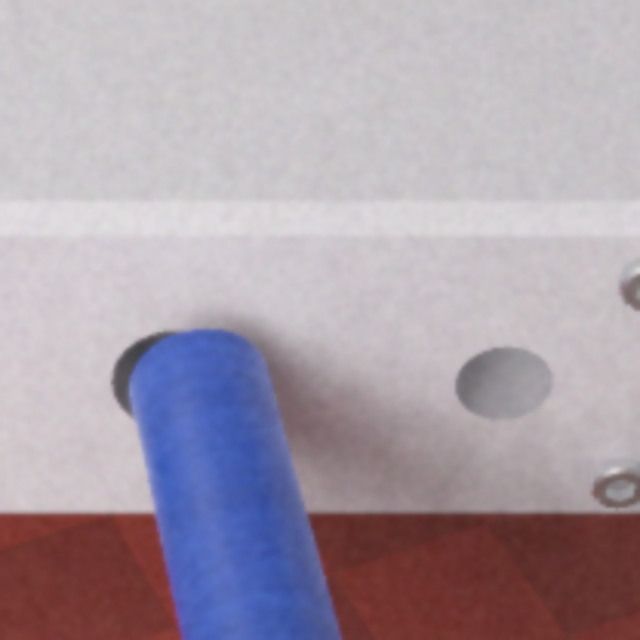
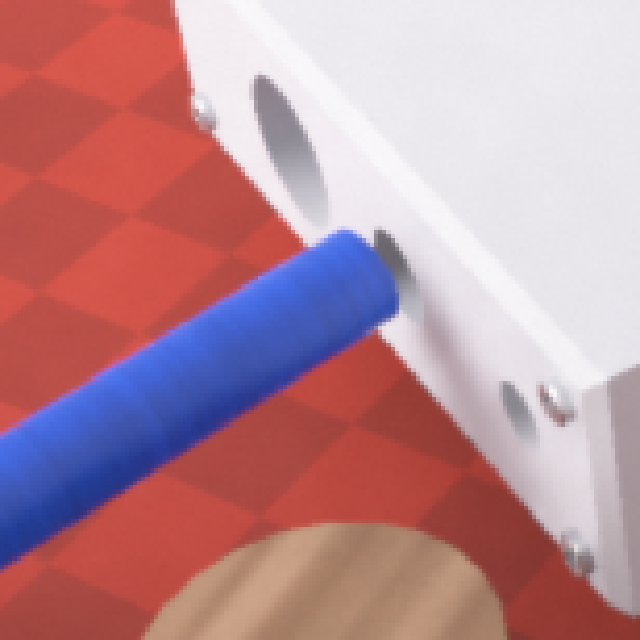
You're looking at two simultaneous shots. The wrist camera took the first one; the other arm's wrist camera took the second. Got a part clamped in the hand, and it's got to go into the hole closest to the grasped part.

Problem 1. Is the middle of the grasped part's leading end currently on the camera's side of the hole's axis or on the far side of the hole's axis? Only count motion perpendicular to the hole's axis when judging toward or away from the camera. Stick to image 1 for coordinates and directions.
camera's side

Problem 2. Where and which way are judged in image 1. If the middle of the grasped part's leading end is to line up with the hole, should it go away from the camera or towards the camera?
away

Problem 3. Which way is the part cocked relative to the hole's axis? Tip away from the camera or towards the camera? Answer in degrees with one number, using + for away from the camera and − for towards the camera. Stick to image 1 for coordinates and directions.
1.1

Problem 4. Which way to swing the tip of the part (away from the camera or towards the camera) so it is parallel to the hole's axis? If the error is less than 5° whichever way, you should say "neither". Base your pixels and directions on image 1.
neither

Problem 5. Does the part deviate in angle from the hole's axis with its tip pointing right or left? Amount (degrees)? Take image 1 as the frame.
10.8° left

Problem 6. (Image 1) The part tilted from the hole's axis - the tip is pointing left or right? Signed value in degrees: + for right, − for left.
-10.8
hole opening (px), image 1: [181, 384]
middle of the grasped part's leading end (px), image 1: [198, 383]
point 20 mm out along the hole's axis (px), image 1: [172, 579]
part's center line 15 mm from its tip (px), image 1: [234, 528]
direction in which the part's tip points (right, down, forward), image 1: [-0.19, -0.77, 0.61]
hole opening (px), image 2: [398, 276]
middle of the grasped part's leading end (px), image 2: [366, 274]
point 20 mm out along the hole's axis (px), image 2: [209, 363]
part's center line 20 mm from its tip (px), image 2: [192, 383]
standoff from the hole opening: 3.8 mm
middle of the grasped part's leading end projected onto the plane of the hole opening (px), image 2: [401, 258]
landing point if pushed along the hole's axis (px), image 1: [199, 348]

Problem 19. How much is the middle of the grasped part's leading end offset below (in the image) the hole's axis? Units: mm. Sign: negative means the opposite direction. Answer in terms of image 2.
-1.5
